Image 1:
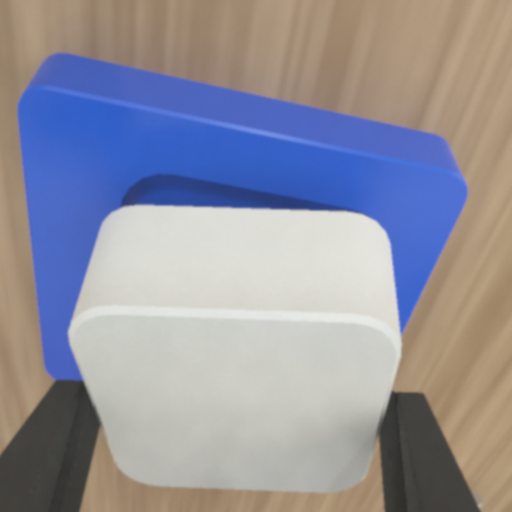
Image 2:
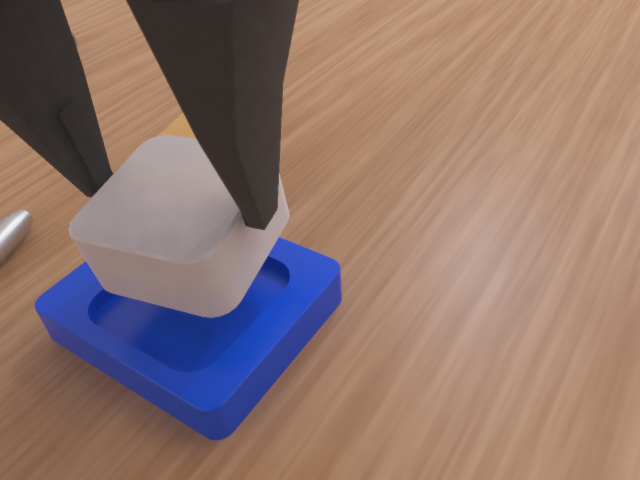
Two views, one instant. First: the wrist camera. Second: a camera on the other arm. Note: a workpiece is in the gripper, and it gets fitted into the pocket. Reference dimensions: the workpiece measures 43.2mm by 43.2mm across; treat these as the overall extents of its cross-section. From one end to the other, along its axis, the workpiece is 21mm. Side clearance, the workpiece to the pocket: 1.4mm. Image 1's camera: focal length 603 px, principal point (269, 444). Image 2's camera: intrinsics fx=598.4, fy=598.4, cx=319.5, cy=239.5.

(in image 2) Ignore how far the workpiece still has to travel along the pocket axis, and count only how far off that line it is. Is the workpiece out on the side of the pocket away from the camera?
Yes
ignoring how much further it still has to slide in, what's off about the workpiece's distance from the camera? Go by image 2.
it's too far
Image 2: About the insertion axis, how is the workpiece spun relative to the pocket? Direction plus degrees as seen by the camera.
CCW 11°
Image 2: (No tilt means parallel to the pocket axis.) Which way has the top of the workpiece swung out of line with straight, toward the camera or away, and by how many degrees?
Toward the camera, 2°
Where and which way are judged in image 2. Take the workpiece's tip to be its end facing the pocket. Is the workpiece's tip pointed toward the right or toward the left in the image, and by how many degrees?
Toward the right, 6°
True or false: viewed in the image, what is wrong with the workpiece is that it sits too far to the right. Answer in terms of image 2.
True
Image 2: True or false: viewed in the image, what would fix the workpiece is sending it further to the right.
False
